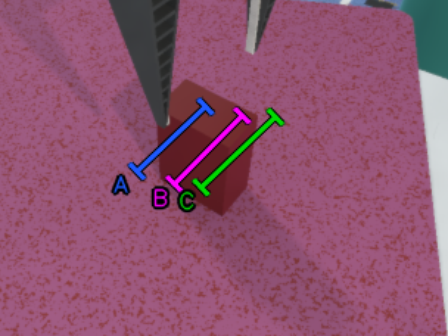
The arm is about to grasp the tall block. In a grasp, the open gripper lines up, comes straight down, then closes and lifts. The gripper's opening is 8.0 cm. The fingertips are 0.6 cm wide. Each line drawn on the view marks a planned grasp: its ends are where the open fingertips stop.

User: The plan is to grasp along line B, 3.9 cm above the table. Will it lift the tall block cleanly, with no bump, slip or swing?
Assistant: Yes
